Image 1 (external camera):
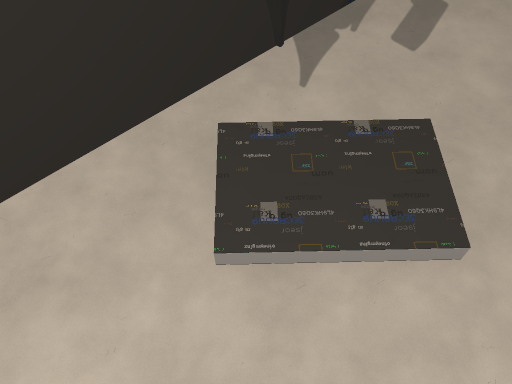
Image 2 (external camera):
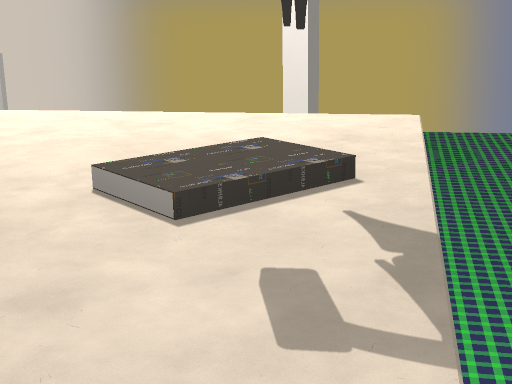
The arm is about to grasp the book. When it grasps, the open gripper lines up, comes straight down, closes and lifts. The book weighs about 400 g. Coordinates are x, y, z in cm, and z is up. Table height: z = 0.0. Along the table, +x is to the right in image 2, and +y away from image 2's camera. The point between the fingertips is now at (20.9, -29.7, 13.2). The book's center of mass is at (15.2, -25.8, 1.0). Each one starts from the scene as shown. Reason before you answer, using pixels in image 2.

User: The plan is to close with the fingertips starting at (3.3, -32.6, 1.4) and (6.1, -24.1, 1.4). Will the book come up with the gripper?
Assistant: Open fingertips: (68, 189) and (124, 164)
Their height above the table: 1.4 cm
Way in: clear.
The fingers overlap it by 0.7 cm from their tips.
They meet a corner or a slope.
That's too steep for friction to hold.
Answer: No

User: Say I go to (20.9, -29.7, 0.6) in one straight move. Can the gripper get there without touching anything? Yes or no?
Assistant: Path of the gripper's tip: (293, 27) to (293, 186)
Height above the table: 13.2 cm to 0.6 cm
After 11.2 cm, a finger hits the book at (285, 157).
Answer: No
